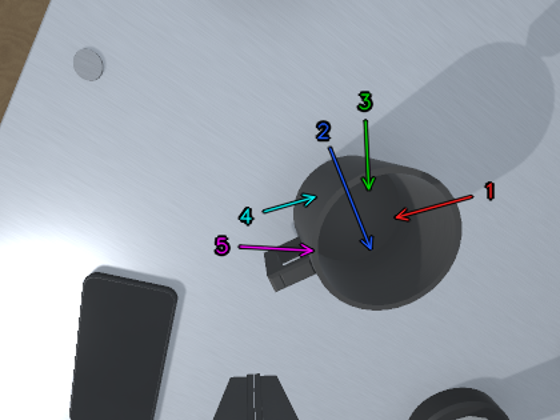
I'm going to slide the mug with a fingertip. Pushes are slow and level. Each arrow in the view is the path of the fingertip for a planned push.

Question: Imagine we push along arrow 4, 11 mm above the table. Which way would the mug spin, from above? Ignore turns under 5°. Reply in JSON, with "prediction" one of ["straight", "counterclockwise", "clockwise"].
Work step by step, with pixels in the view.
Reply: The push goes from (264, 211) to (314, 197).
In the view, it goes mostly right.
The center of mass is at (352, 226). Projected to the push's height, it's at (344, 218).
The push's line passes above the center of mass.
Pushing right, above the center of mass, turns it clockwise.
Answer: {"prediction": "clockwise"}
